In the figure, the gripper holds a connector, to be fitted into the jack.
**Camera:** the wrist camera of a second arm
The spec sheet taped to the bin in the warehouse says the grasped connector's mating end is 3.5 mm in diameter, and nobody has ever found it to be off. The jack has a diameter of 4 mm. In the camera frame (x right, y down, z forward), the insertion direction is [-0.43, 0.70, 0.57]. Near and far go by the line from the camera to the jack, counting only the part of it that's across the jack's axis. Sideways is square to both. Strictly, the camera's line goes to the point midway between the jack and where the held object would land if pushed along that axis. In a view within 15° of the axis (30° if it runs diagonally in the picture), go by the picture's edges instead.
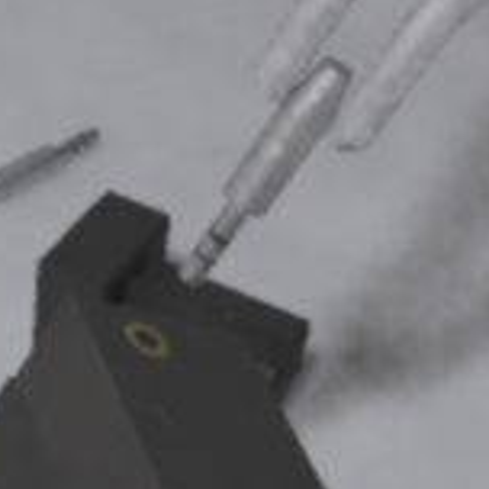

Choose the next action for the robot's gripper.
It's lined up and straight, so push it straight in.
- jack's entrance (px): (146, 339)
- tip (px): (188, 279)
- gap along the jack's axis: 11.1 mm
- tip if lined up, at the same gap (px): (187, 280)
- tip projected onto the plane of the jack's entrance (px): (147, 339)
